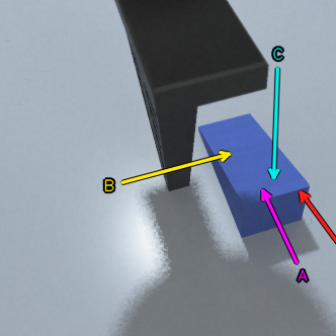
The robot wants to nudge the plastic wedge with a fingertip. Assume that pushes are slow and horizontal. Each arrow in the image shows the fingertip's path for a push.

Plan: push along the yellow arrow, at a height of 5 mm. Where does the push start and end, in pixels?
From (122, 182) to (229, 154)

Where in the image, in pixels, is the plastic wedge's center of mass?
(252, 174)

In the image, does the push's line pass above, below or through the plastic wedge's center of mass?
Above it

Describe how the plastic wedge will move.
It slides, and turns clockwise by about 20° (seen from above).
